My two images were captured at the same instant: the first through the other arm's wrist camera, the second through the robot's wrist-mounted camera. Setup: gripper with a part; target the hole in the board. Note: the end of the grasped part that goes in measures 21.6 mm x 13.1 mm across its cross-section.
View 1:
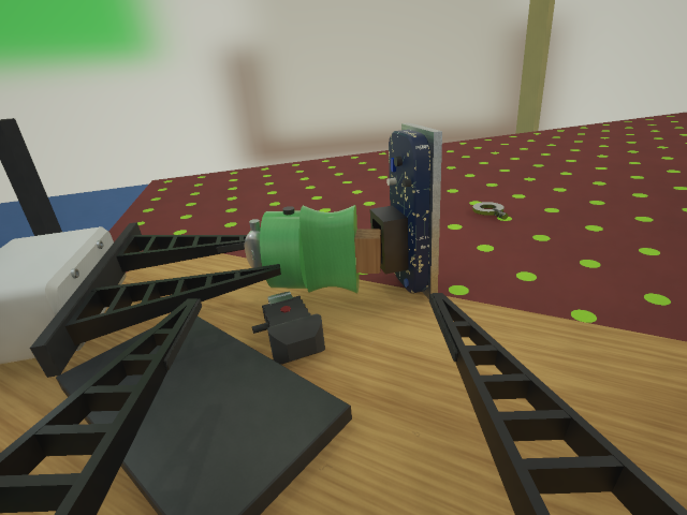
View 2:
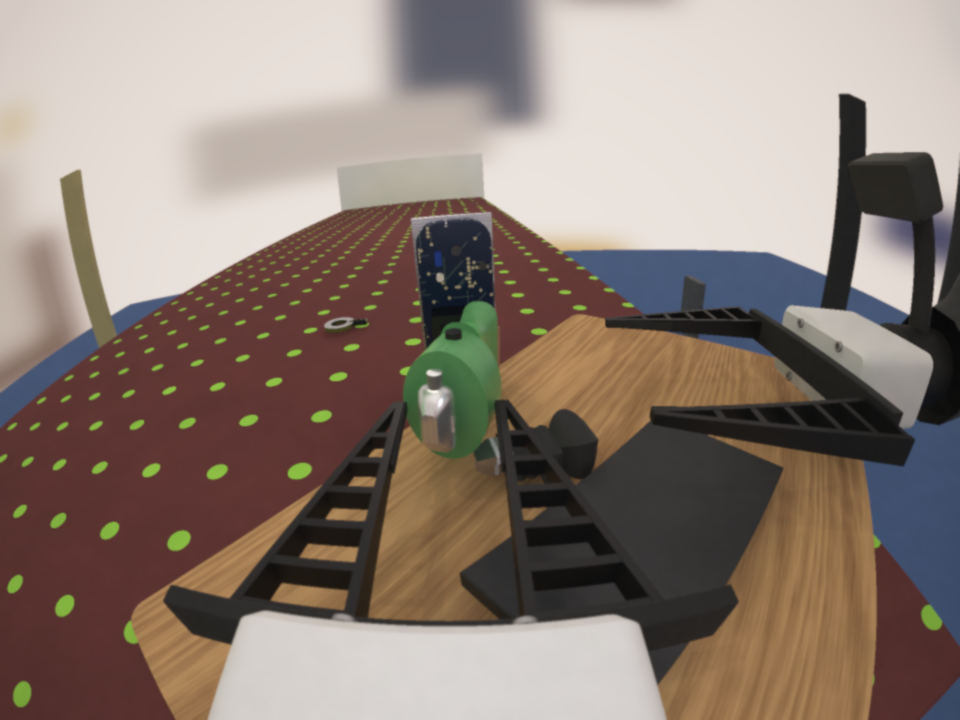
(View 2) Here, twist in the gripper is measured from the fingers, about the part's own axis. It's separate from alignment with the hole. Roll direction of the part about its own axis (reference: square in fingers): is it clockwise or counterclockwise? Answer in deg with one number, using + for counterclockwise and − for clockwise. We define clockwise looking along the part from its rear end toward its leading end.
0
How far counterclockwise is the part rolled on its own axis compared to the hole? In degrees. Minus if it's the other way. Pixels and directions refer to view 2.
-2
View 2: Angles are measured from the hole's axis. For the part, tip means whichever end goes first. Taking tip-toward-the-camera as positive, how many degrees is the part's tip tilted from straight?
-5 degrees
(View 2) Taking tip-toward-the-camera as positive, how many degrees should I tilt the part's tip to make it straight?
5 degrees
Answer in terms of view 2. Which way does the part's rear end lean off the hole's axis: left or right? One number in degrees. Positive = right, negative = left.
-21
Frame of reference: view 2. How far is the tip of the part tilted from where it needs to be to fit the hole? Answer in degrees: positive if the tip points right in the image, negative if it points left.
+21°
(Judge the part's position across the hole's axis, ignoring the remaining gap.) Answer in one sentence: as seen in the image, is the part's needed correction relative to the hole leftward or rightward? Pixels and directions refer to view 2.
Its needed correction is leftward.
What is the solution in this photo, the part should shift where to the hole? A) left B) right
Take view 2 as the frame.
A
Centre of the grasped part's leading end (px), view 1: (380, 251)
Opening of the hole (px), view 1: (377, 241)
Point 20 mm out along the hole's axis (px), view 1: (345, 246)
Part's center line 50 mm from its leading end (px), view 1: (294, 250)
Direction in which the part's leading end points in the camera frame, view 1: [0.99, 0.01, -0.13]
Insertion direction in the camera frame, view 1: [0.97, -0.18, 0.19]
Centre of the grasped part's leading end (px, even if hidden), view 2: (487, 344)
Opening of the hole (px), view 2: (458, 345)
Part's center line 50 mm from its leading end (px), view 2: (456, 391)
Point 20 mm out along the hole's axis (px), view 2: (460, 362)
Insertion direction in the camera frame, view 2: [-0.10, -0.43, 0.90]
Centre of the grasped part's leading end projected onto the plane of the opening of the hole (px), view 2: (487, 342)
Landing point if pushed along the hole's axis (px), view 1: (385, 250)
